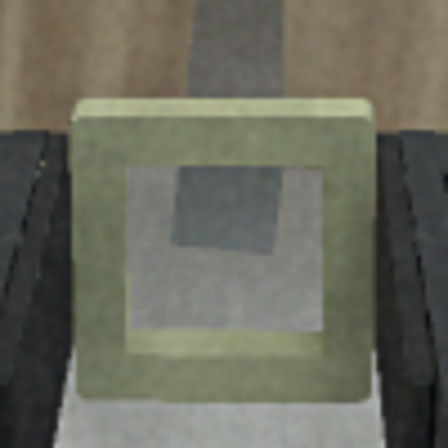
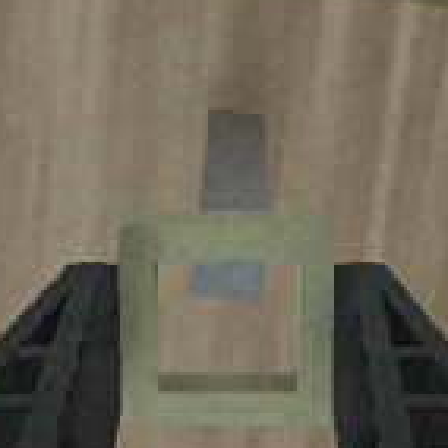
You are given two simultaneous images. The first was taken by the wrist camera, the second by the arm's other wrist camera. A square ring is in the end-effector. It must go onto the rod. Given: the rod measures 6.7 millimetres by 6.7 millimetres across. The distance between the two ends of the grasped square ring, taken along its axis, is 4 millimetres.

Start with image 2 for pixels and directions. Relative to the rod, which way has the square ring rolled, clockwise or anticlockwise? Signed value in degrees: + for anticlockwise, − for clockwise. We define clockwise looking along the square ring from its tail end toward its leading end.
7
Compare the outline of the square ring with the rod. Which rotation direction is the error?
Counterclockwise
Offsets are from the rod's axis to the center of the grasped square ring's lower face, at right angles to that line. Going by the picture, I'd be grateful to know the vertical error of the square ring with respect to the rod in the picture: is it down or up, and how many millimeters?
Down, 1.5 mm
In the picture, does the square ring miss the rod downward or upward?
It misses downward in the picture.
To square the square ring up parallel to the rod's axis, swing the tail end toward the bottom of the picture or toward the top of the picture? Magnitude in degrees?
up, 3 degrees
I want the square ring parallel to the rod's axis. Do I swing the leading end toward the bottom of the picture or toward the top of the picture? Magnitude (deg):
down, 3 degrees
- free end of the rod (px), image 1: [227, 202]
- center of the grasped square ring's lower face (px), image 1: [225, 239]
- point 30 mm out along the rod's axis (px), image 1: [216, 402]
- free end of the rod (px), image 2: [229, 263]
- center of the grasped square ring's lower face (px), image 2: [227, 310]
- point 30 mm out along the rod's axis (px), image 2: [225, 364]
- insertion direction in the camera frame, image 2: [-0.01, -0.30, 0.95]
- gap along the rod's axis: 10.1 mm
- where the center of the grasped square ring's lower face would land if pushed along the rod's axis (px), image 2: [228, 279]
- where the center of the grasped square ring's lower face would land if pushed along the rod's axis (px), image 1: [228, 180]
